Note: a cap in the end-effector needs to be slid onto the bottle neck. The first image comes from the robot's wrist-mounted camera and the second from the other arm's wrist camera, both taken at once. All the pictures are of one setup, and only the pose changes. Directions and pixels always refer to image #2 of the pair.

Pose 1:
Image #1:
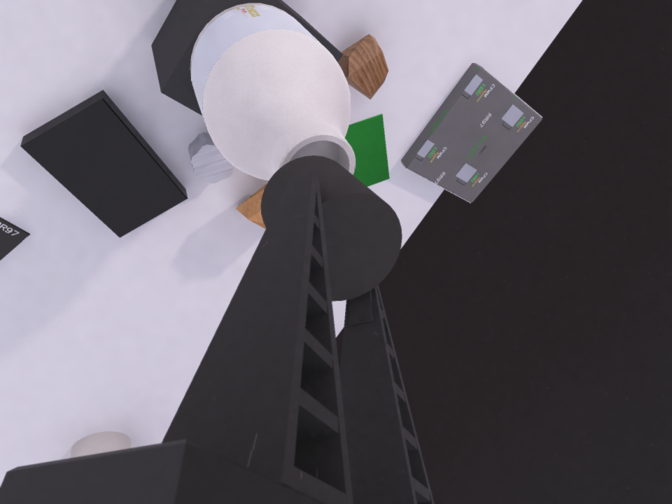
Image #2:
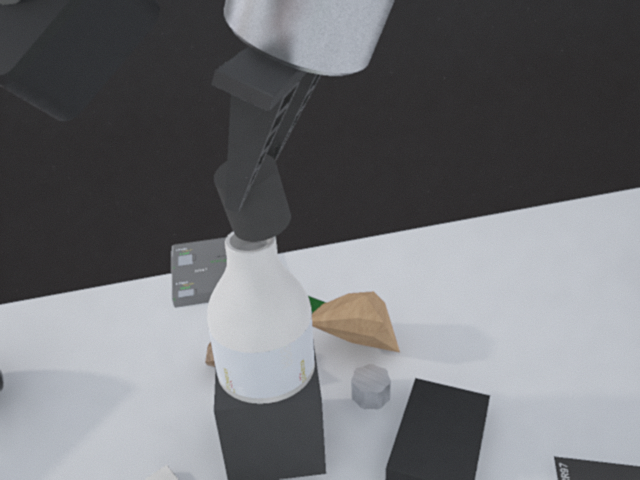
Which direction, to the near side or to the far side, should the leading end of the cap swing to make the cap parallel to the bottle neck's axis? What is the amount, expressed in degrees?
6° to the near side
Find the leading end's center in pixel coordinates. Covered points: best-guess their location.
[261, 222]
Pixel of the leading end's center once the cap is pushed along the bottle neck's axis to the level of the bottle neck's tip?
[264, 240]
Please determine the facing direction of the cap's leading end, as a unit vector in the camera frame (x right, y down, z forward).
[0.19, 0.74, 0.64]

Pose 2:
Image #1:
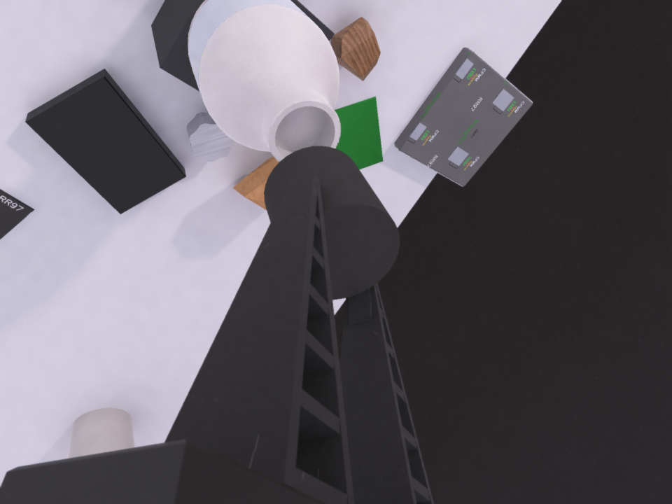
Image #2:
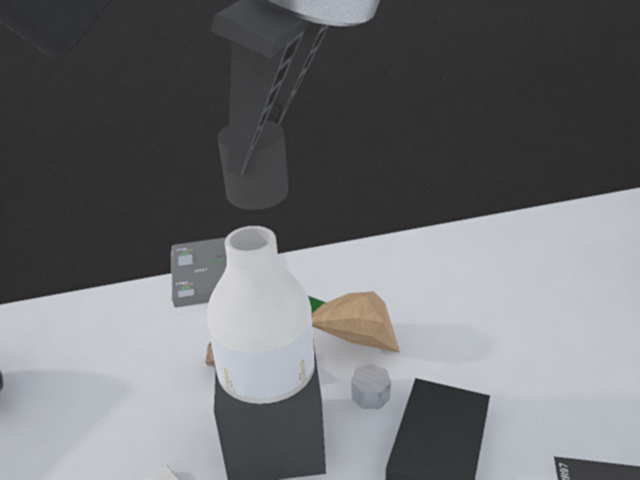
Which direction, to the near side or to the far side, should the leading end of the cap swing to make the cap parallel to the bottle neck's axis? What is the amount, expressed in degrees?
5° to the near side
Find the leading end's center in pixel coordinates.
[257, 192]
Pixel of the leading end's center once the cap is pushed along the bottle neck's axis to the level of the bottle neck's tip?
[262, 240]
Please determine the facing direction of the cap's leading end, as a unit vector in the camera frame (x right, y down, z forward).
[0.03, 0.79, 0.61]

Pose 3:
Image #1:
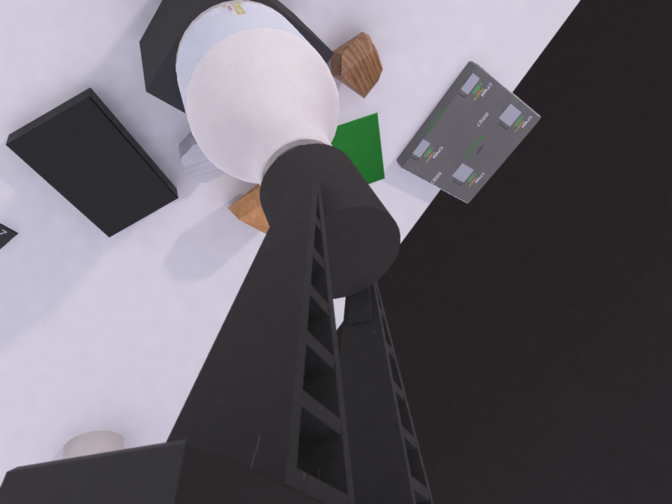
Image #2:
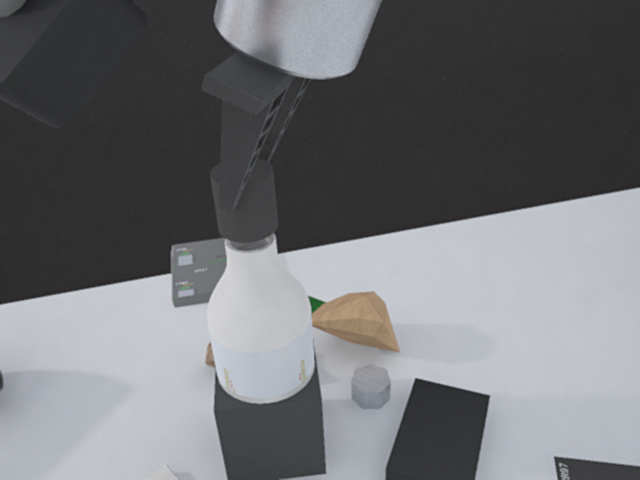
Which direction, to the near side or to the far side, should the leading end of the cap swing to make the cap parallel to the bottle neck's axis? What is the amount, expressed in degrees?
0°
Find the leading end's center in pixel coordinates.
[248, 226]
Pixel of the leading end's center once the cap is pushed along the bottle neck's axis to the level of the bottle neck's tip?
[250, 239]
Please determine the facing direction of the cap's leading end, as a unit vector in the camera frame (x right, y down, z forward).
[0.04, 0.83, 0.55]

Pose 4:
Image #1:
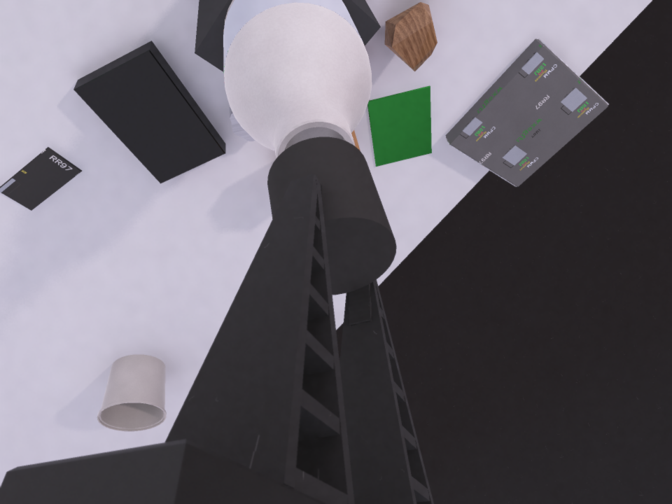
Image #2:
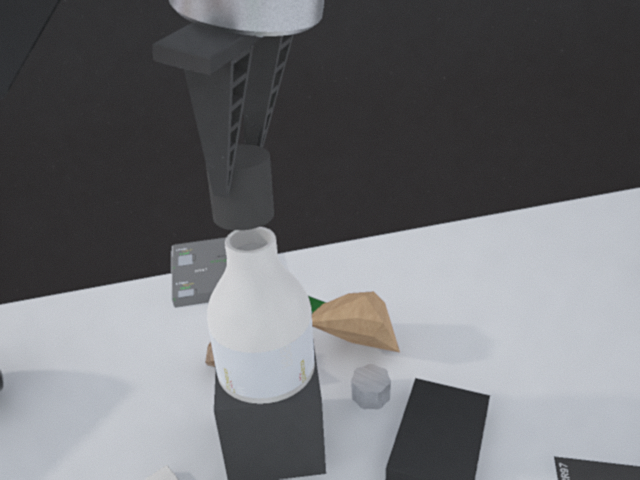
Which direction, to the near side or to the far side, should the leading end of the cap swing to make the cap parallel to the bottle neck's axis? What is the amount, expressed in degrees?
3° to the far side
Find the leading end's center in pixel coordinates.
[243, 215]
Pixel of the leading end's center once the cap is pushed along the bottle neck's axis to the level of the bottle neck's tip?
[247, 243]
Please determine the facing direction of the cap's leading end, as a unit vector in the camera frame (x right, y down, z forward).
[0.03, 0.86, 0.51]

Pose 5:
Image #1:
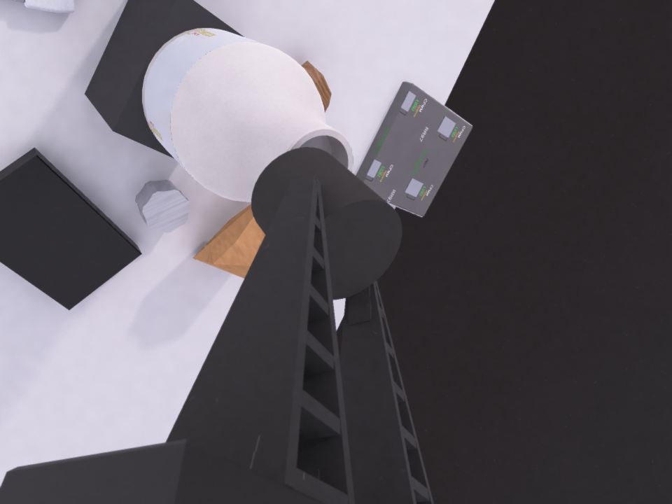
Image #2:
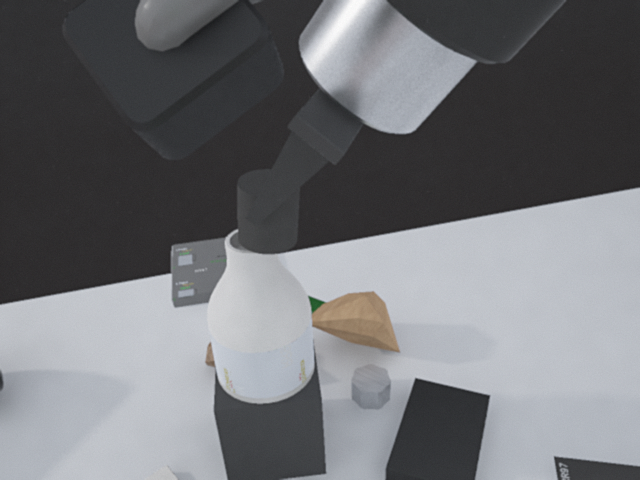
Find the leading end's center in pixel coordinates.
[267, 238]
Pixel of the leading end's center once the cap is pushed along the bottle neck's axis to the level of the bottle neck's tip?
[267, 241]
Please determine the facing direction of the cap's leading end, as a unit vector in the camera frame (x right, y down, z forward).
[-0.07, 0.84, 0.54]

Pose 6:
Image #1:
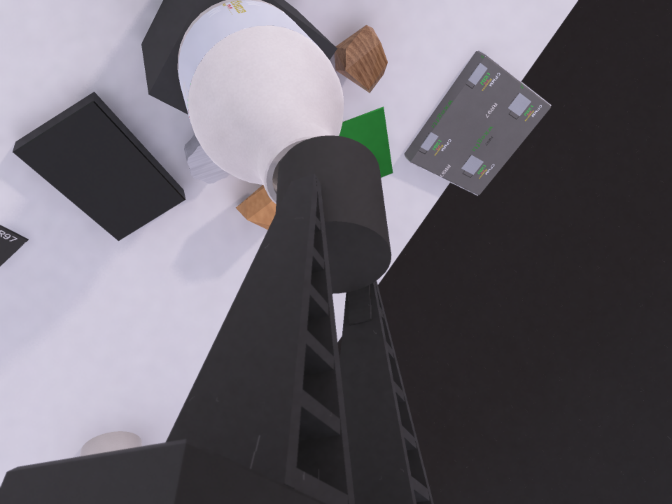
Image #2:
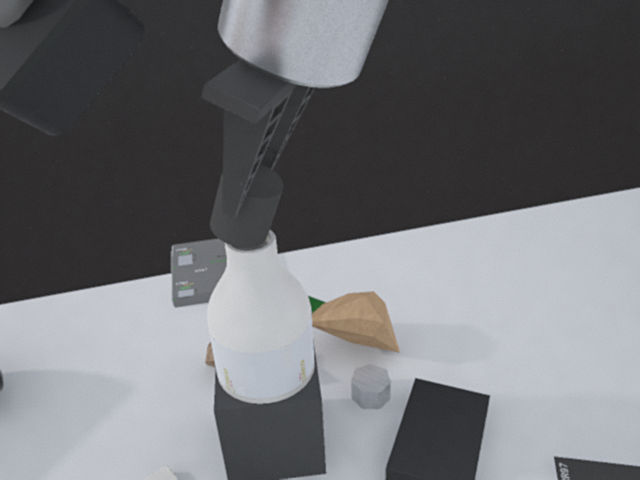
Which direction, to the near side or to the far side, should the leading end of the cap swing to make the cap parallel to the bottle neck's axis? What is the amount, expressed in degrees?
9° to the near side
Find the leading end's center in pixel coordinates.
[239, 228]
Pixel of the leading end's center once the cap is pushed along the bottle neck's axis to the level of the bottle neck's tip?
[240, 237]
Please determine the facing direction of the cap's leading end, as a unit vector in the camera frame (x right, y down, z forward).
[-0.29, 0.75, 0.60]
